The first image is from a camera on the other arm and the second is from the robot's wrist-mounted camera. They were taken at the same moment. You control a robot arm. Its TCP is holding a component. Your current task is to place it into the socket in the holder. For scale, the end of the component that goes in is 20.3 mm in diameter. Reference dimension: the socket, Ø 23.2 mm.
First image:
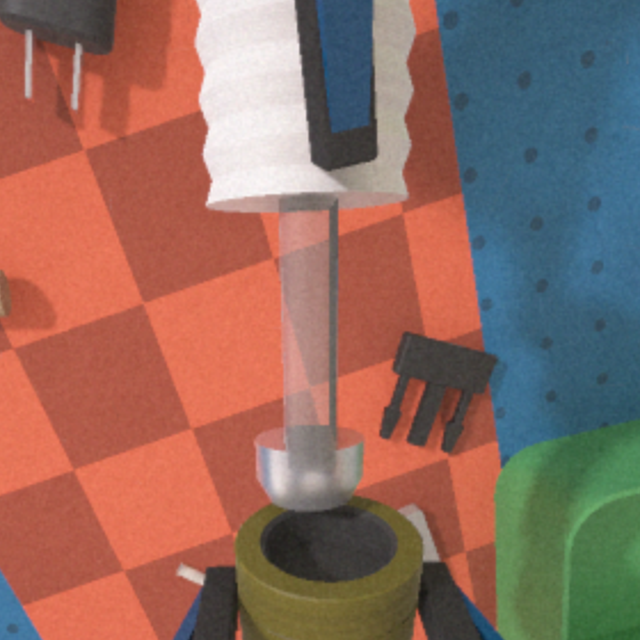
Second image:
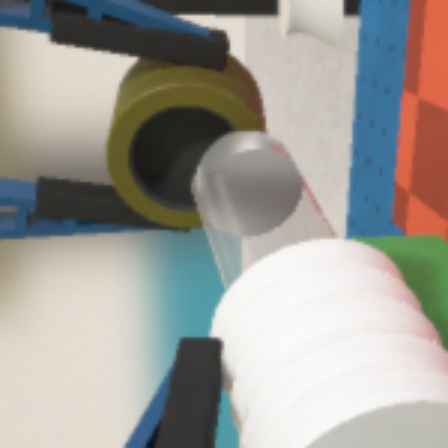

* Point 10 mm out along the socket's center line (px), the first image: (329, 492)
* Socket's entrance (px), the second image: (188, 160)

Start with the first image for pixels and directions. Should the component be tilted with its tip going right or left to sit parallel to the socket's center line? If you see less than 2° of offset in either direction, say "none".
none

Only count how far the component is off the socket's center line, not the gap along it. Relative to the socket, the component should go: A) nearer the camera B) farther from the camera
A

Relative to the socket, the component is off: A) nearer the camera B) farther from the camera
B
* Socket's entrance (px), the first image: (328, 539)
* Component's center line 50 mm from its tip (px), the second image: (309, 319)
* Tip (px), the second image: (239, 164)
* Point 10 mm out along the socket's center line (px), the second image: (187, 184)
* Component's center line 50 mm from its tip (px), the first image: (306, 208)
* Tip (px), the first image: (310, 496)

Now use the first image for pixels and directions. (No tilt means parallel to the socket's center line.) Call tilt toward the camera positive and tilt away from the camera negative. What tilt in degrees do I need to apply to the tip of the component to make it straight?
-11°
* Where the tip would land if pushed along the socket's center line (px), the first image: (310, 509)

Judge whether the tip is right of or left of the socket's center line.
Left

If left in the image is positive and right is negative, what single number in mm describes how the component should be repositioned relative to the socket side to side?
-3.5 mm
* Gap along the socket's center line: 3.0 mm
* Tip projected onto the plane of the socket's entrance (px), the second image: (239, 157)

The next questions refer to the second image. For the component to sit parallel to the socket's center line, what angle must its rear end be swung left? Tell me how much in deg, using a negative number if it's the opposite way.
11

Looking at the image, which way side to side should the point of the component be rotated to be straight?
Right
